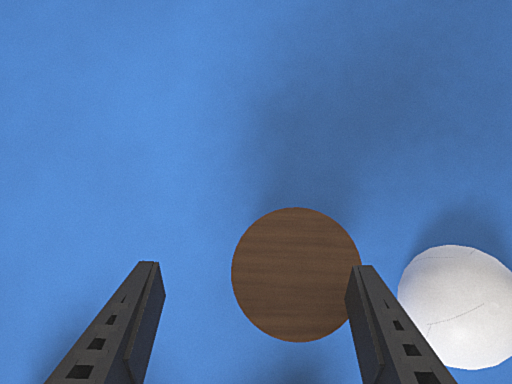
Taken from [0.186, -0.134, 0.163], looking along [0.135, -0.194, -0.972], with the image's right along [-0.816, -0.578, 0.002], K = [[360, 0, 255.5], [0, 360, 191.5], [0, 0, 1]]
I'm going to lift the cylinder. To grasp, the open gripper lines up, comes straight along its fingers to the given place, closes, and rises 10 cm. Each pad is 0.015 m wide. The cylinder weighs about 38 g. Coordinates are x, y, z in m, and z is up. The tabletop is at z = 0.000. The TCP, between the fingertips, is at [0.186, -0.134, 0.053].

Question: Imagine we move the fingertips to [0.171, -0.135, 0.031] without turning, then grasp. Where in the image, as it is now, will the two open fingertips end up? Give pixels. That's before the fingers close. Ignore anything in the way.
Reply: [213, 301] and [370, 304]

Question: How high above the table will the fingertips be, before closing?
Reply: 0.031 m

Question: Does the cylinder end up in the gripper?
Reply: Yes.
